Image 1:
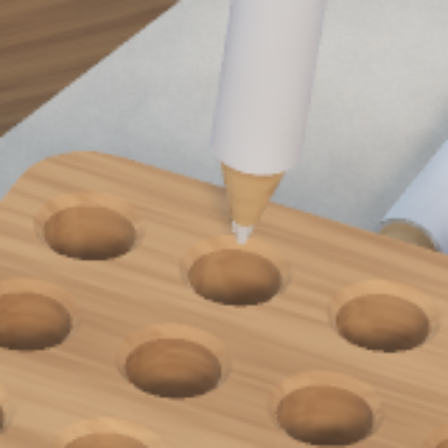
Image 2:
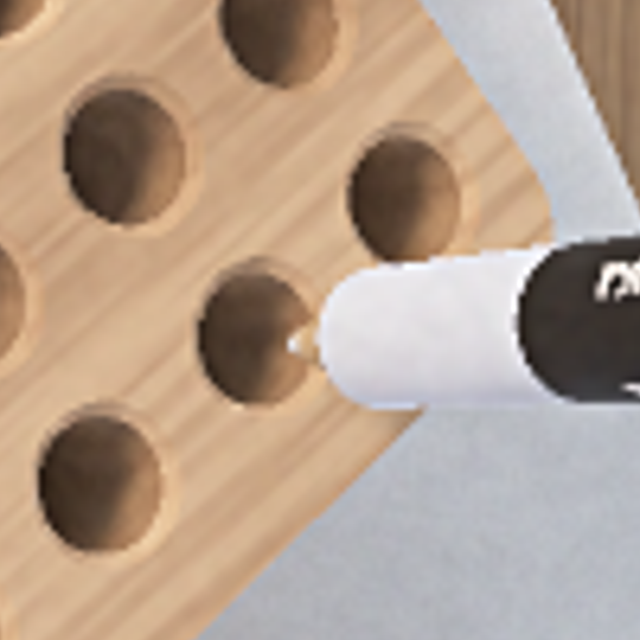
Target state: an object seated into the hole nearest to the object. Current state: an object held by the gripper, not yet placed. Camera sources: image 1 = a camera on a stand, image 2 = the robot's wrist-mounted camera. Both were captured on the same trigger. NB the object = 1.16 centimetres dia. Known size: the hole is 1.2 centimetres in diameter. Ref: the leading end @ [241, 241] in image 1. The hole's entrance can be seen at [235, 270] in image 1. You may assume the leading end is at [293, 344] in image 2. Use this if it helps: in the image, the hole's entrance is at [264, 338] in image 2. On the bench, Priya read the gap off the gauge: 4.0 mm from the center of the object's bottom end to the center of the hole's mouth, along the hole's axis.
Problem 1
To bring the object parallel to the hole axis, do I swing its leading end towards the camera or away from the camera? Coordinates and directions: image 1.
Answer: Towards
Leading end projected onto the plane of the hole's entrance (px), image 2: [270, 347]
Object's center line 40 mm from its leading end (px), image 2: [542, 325]
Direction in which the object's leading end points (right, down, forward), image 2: [-0.36, 0.00, 0.93]
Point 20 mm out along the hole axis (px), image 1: [246, 144]
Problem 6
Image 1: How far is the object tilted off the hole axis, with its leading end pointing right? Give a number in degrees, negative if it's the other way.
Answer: -3.0
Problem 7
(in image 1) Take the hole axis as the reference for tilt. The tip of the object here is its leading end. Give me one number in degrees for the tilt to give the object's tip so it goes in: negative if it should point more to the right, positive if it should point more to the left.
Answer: -3.0°
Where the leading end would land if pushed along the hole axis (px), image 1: [238, 266]
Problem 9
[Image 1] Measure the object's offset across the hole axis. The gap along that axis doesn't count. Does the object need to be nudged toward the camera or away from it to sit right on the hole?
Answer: Toward it
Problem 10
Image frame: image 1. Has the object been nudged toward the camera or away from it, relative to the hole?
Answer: Away from it
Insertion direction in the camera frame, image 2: [-0.41, 0.03, 0.91]
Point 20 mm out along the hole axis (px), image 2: [385, 323]
